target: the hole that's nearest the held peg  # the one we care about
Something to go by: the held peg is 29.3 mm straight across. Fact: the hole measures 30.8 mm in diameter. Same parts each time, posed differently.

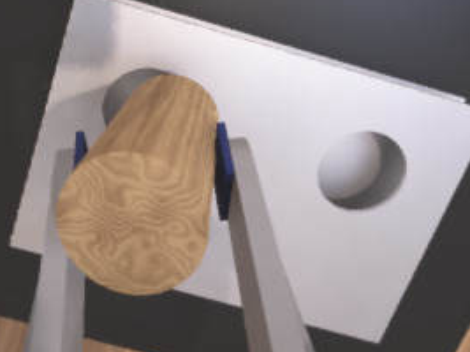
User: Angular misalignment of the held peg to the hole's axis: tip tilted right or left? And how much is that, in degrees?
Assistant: Right, 10.2°

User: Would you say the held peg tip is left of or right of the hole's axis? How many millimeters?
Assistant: Right, 7 mm

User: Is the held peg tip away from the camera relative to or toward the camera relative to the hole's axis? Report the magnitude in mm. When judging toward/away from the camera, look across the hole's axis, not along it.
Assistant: Toward, 1 mm
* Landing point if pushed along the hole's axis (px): (168, 105)

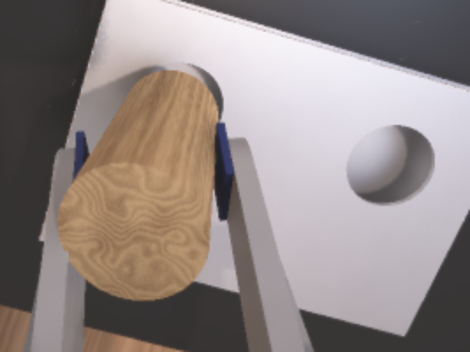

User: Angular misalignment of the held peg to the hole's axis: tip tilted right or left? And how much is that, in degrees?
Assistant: Right, 10.3°

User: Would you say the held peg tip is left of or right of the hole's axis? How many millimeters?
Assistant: Left, 3 mm

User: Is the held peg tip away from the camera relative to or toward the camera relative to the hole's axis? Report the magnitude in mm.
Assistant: Toward, 3 mm
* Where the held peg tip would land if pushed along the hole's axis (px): (167, 99)

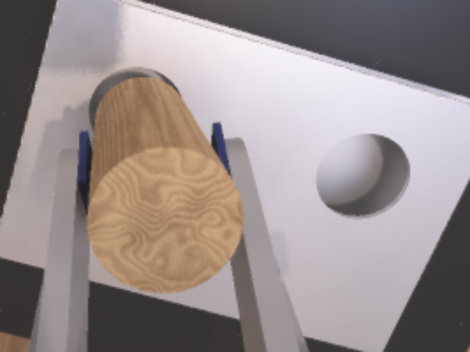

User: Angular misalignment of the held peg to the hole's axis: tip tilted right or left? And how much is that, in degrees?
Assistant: Left, 3.5°

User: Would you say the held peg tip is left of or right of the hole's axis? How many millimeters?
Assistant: Right, 2 mm

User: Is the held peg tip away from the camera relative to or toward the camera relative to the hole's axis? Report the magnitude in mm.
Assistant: Away, 1 mm
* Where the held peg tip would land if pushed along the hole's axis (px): (141, 117)

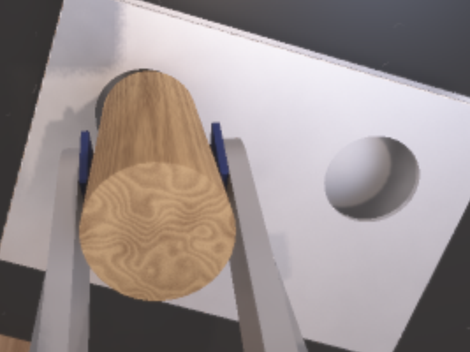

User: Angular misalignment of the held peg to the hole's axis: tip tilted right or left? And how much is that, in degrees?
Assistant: 0.0°

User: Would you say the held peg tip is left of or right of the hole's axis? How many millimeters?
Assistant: Right, 2 mm

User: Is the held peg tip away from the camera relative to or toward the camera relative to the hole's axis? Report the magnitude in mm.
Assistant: Toward, 1 mm
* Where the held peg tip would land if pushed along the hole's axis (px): (149, 113)

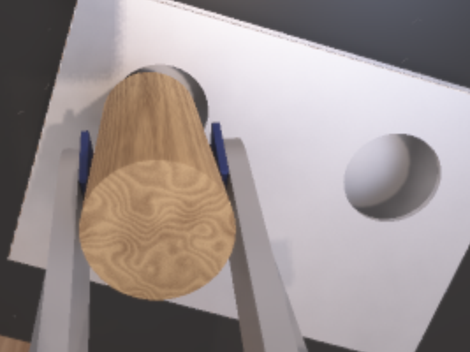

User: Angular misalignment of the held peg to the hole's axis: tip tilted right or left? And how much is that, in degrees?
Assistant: 0.0°

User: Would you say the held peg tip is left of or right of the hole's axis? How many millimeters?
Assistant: Left, 3 mm

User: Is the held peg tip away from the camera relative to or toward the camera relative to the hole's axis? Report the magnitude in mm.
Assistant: Away, 1 mm
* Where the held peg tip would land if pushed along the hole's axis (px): (149, 117)

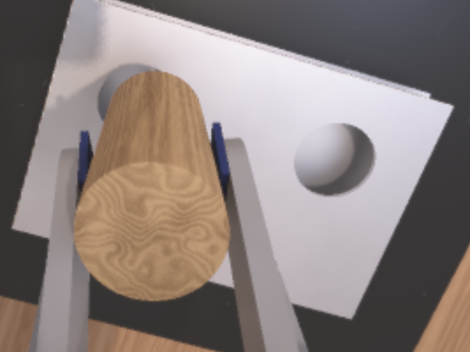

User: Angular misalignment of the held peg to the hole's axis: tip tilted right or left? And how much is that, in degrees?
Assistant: Right, 2.6°

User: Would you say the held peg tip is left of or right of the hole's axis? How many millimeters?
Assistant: Right, 5 mm

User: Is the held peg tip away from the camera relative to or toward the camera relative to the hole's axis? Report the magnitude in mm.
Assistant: Toward, 6 mm
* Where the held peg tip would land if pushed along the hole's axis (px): (152, 88)

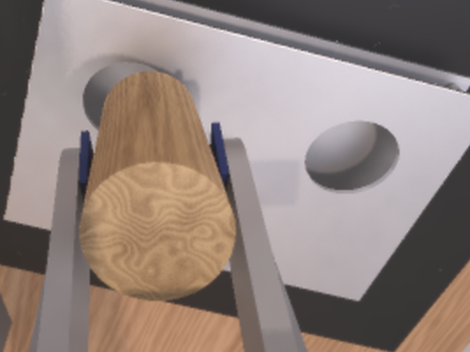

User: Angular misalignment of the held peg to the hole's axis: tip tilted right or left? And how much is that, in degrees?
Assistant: Left, 1.8°

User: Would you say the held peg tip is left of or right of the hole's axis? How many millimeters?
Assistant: Right, 7 mm

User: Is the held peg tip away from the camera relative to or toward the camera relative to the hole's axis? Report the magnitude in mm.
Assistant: Toward, 2 mm
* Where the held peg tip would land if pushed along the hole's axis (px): (150, 101)

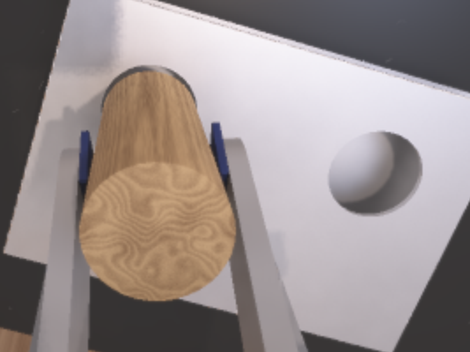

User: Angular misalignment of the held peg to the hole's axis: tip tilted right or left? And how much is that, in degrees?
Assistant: 0.0°

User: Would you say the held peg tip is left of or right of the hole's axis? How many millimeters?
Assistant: 0 mm

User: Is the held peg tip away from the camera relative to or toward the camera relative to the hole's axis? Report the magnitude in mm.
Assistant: 0 mm
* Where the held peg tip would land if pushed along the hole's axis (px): (149, 111)
